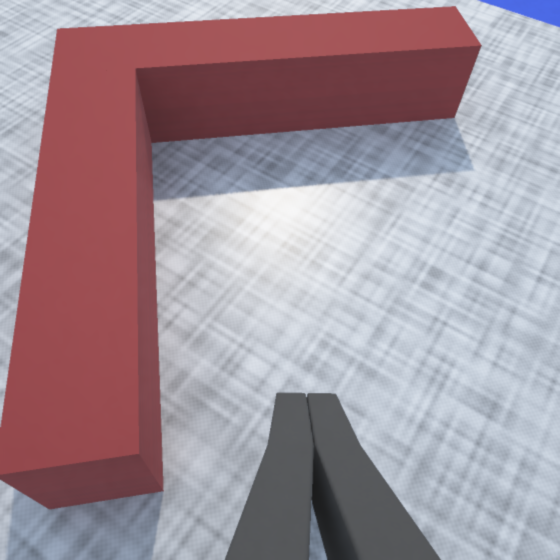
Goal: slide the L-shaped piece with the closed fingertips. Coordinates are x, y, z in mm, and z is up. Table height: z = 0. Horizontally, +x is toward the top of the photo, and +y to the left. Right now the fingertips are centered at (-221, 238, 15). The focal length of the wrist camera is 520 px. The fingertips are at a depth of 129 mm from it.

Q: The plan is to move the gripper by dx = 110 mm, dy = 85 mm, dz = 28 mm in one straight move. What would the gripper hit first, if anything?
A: The L-shaped piece

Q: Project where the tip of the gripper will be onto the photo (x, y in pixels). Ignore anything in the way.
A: (37, 50)

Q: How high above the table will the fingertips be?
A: 42 mm
